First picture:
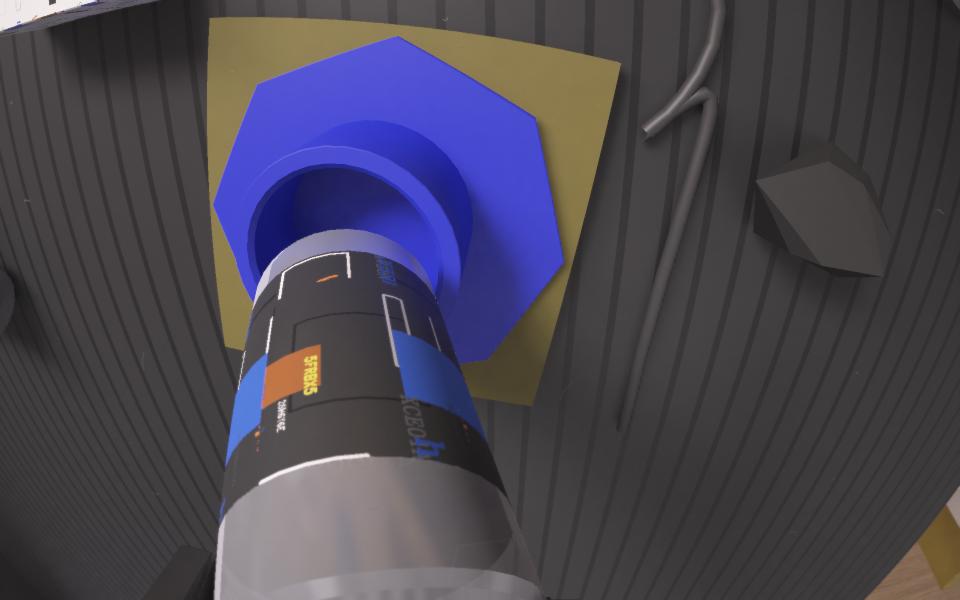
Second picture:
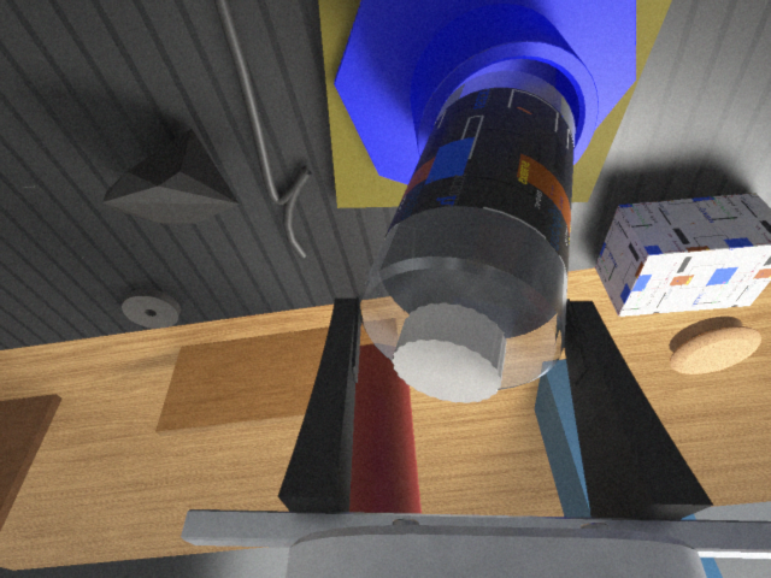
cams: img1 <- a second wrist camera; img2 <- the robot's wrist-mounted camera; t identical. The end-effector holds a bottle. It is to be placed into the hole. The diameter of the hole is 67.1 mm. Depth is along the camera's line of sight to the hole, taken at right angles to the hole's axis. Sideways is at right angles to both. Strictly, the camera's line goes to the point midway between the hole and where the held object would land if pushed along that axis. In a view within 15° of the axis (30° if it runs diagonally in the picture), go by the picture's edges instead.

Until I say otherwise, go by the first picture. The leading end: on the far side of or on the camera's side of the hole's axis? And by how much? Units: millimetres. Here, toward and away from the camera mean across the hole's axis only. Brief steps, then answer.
The first picture: leading end at (344, 310), hole at (339, 265)
The second picture: leading end at (502, 137), hole at (506, 135)
Let g be the gap along the axis, d the offset away from the first picture's camera, and s the offset to the right in the first picture
s ≈ 9.1 mm
In the first picture it looks 10.8 mm out along the axis: 0.54 g + 0.84 d - 0.04 s = 10.8
In the second picture it looks 0.0 mm out along the axis: 0.56 g - 0.45 d - 0.69 s = 0.0
Solving: g = 14.4 mm, d = 4.0 mm
Answer: 4.0 mm to the far side
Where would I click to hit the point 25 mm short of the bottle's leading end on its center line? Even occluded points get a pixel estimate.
(347, 358)
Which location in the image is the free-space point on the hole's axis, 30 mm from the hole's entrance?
(308, 311)
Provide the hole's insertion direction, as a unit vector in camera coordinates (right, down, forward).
[0.08, -0.50, 0.86]
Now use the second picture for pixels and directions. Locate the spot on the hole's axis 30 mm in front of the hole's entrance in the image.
(521, 173)
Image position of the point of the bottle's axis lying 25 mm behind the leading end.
(494, 169)
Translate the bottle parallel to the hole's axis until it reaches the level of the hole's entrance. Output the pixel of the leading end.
(495, 120)
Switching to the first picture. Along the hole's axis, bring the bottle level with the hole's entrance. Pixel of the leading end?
(357, 288)
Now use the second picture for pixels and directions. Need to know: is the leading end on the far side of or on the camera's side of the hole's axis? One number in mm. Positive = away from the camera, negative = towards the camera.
-9.8
